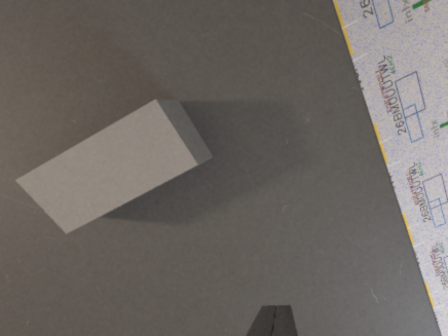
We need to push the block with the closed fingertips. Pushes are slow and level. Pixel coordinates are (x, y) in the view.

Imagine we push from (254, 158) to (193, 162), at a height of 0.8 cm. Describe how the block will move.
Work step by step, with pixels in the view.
In the view, it goes mostly left.
The center of mass is at (122, 167). Projected to the push's height, it's at (130, 165).
The push's line passes through the center of mass.
Pushing left, through the center of mass, slides it with almost no turn.
Answer: It slides along with almost no turn.
